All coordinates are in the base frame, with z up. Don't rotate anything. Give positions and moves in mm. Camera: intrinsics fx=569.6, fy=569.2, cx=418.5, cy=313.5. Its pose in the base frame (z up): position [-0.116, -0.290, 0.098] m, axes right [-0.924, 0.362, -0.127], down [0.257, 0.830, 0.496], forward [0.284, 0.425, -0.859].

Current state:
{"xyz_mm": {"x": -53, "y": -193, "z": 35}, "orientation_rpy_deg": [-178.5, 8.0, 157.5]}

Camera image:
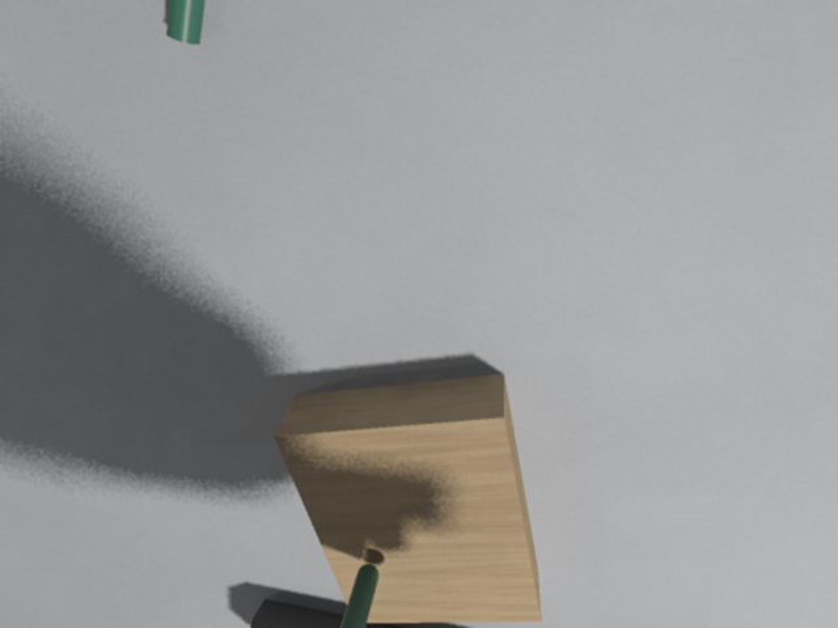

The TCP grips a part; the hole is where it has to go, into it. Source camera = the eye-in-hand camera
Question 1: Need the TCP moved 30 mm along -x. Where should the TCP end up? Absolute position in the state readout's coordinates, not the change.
{"x": -83, "y": -193, "z": 35}
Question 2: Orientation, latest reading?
[-178.5, 8.0, 157.5]
